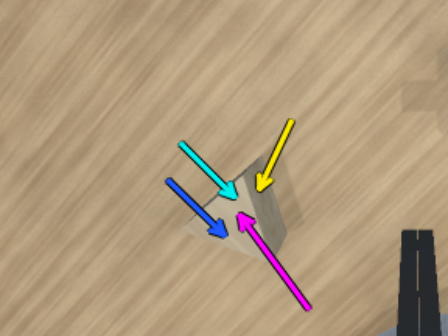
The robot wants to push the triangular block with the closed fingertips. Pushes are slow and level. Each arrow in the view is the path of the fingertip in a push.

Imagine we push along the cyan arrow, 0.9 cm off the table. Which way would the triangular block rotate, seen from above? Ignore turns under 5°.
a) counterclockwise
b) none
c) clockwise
b
